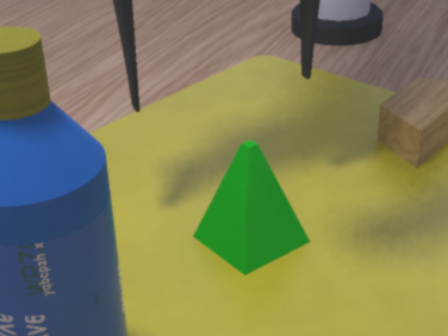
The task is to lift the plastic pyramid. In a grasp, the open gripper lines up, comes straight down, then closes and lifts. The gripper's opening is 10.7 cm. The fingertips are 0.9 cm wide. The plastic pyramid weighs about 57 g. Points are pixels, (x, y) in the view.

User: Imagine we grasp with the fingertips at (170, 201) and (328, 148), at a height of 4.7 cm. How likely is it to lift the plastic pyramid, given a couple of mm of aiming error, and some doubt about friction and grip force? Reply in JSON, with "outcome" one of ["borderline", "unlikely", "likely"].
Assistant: {"outcome": "likely"}
